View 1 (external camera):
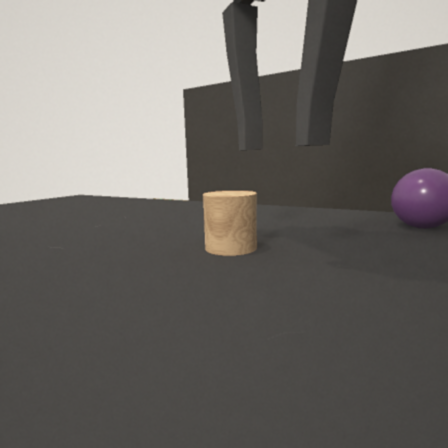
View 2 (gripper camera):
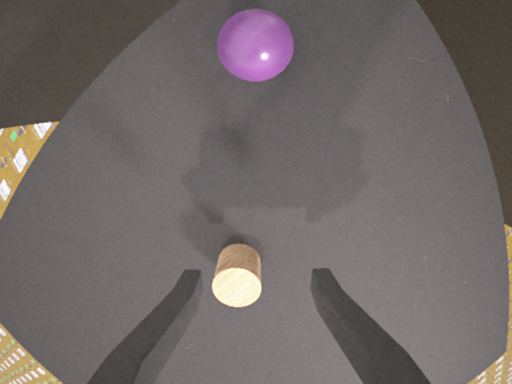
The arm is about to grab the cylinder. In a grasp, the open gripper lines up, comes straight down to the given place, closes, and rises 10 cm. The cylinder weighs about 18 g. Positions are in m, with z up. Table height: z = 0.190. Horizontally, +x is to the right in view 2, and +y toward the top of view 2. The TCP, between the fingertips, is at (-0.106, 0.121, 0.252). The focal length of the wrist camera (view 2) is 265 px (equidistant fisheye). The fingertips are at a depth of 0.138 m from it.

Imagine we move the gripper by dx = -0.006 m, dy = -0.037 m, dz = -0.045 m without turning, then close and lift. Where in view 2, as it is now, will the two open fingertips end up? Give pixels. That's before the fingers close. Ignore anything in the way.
(208, 285) and (287, 285)

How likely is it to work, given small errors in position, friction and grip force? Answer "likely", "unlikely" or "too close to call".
too close to call

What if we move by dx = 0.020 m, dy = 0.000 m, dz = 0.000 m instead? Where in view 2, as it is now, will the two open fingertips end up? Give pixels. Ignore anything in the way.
(239, 281) and (346, 277)

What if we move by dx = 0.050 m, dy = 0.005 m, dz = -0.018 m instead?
(289, 257) and (380, 252)

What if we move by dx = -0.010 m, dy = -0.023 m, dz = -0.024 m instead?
(197, 286) and (286, 287)

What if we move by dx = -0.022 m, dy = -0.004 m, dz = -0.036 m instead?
(181, 254) and (268, 255)

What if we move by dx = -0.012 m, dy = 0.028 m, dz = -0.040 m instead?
(191, 208) and (283, 208)

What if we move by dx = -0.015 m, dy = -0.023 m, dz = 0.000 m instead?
(182, 309) and (282, 310)

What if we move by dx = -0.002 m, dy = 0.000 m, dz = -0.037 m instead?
(209, 249) and (298, 248)

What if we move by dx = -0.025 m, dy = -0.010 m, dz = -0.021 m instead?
(172, 272) and (264, 273)
